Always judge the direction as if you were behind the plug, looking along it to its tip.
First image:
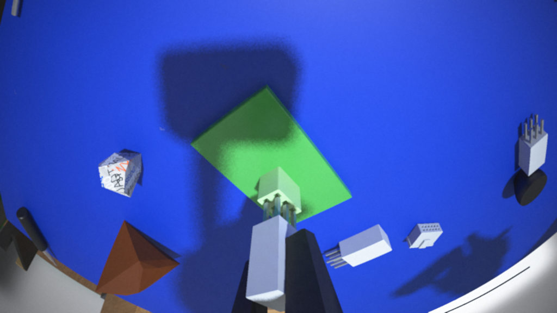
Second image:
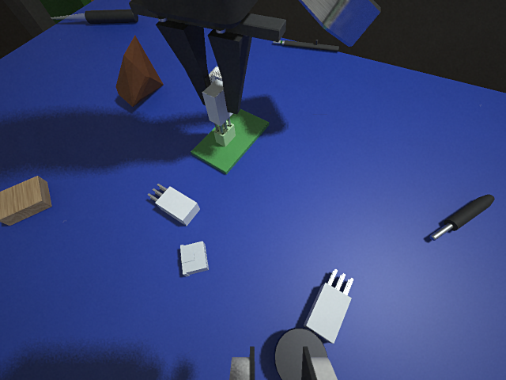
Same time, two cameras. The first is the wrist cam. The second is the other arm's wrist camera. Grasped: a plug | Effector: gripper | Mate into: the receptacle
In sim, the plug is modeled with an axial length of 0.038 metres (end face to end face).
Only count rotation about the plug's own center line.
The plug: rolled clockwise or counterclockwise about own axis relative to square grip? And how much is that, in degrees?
Clockwise, 11°
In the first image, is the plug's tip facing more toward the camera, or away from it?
Away
